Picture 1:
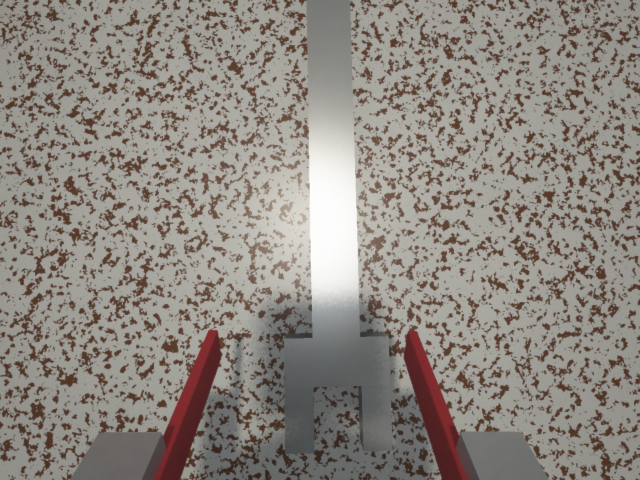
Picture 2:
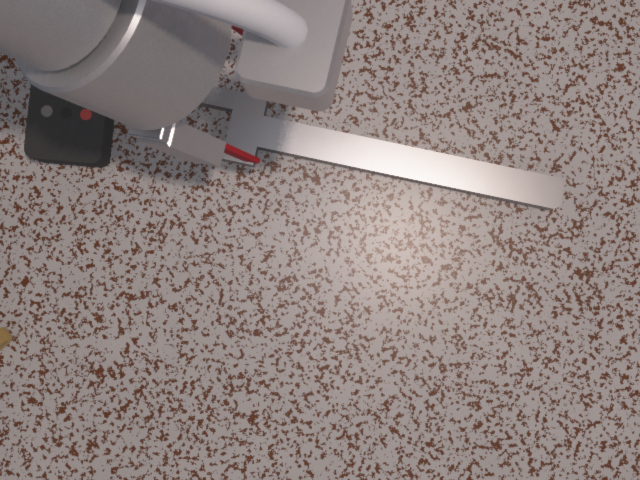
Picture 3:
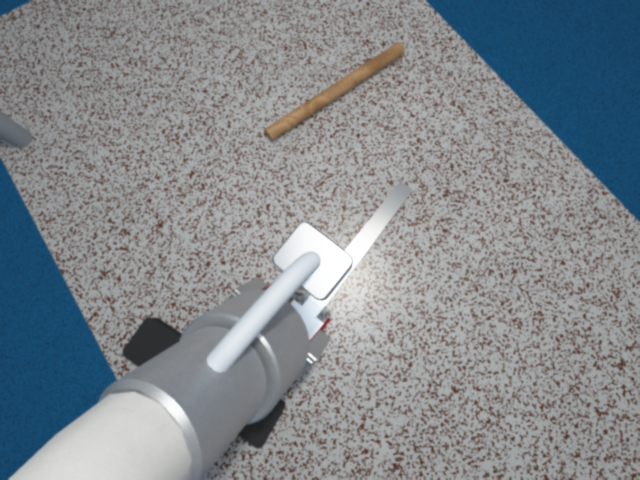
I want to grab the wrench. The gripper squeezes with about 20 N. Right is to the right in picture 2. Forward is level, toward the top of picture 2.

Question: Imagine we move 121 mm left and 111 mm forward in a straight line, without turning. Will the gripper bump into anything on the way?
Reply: No.
